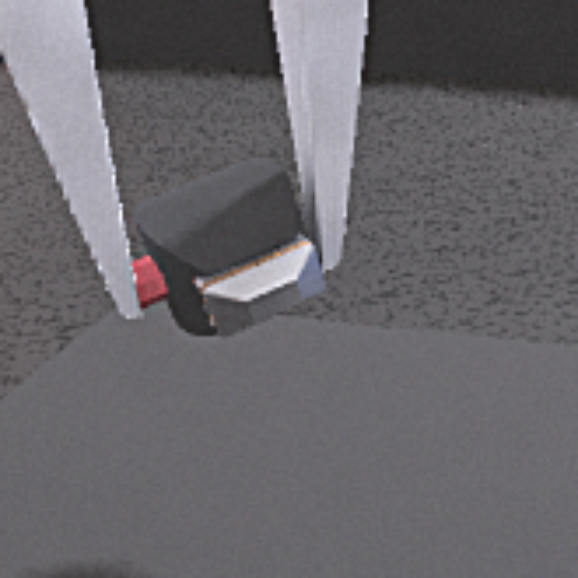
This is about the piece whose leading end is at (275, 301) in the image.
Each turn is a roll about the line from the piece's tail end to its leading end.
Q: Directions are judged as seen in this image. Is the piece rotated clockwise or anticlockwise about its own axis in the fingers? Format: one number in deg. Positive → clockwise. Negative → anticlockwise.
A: -10
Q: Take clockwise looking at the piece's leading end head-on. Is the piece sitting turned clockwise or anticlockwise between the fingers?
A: anticlockwise
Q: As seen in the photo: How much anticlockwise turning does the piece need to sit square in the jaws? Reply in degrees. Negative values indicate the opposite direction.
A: -10
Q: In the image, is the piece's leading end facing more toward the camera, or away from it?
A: toward
